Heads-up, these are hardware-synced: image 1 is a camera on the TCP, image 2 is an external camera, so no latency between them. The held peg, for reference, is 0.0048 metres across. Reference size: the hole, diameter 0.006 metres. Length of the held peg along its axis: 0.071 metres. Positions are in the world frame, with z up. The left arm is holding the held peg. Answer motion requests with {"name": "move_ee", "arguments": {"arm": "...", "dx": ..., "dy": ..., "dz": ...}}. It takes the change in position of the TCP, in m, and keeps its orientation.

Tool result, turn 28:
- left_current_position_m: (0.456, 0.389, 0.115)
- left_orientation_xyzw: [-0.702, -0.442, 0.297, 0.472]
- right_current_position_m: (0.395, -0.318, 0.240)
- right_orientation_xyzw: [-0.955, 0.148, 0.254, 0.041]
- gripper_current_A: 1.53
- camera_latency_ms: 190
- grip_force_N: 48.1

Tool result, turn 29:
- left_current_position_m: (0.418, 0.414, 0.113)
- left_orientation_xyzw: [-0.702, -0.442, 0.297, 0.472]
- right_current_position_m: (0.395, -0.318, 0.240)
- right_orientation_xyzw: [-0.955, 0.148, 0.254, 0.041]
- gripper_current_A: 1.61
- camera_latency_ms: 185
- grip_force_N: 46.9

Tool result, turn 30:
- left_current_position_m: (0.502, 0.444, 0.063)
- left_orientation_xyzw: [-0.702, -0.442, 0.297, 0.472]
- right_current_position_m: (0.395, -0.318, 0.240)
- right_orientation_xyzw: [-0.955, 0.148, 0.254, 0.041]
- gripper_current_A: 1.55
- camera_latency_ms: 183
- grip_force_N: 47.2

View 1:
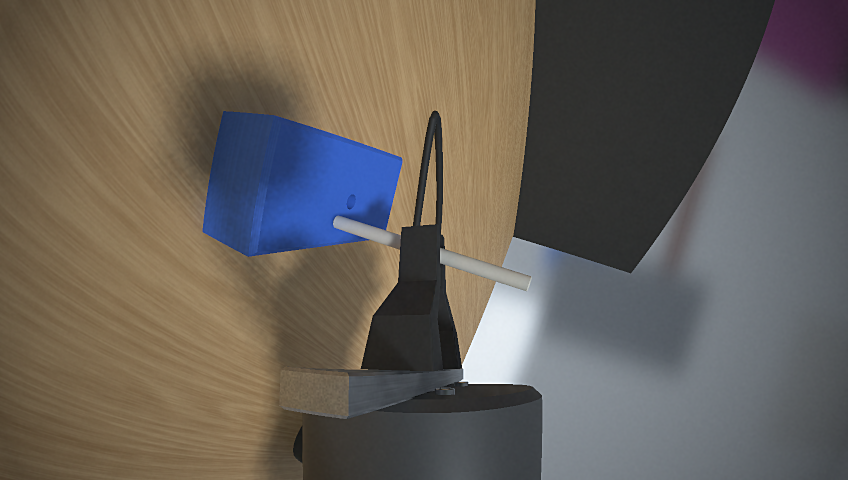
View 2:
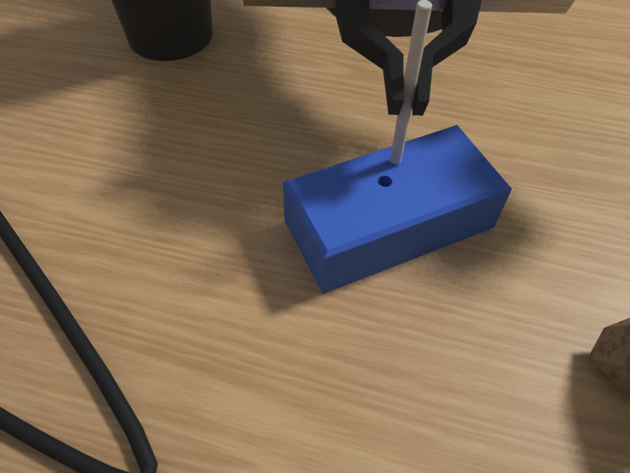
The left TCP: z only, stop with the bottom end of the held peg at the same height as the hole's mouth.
{"name": "move_ee", "arguments": {"arm": "left", "dx": 0.000, "dy": 0.000, "dz": -0.001}}
